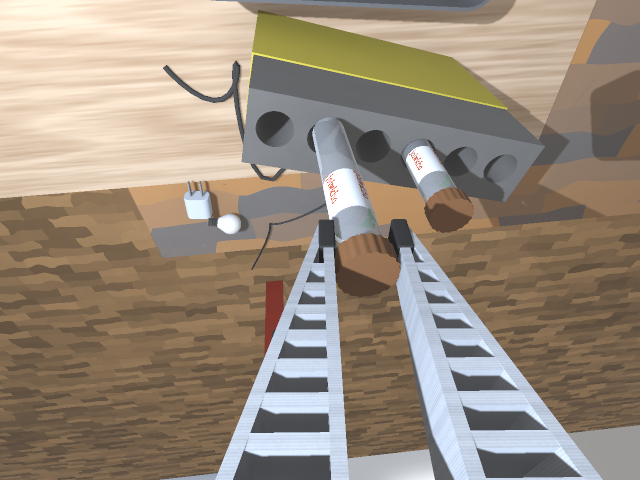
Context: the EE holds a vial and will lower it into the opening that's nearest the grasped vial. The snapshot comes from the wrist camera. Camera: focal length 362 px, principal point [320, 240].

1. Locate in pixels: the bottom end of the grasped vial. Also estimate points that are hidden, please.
[328, 132]
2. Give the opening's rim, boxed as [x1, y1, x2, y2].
[307, 120, 343, 155]
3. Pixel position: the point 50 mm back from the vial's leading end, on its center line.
[342, 182]
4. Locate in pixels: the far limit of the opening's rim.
[329, 154]
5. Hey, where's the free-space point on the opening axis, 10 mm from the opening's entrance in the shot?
[327, 147]
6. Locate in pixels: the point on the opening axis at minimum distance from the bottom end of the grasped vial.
[326, 144]
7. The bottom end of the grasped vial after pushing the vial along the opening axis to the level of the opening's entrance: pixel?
[327, 126]
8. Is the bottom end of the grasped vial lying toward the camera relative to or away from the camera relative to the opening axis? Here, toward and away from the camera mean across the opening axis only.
Toward
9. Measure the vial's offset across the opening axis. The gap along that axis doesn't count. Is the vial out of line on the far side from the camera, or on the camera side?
On the camera side, 6.8 mm.
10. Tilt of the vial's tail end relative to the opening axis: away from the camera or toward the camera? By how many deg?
Toward, 1°
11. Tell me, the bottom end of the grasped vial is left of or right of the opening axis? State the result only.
Right
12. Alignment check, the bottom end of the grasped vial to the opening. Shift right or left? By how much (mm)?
Left, 2.2 mm
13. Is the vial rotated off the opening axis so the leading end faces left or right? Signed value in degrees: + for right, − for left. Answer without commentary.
-1
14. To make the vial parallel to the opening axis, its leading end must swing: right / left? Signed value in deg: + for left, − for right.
-1
